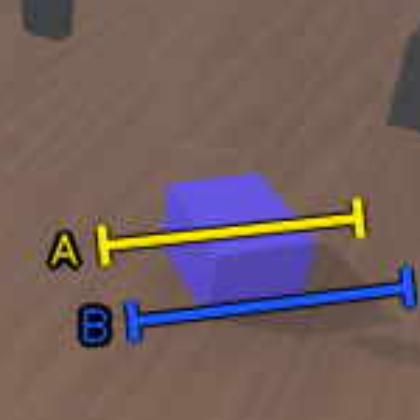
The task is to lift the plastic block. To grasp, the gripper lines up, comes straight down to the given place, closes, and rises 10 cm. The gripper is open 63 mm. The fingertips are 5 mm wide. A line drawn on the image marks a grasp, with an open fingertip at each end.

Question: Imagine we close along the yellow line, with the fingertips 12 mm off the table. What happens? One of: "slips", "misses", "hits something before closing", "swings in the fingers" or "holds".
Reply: holds
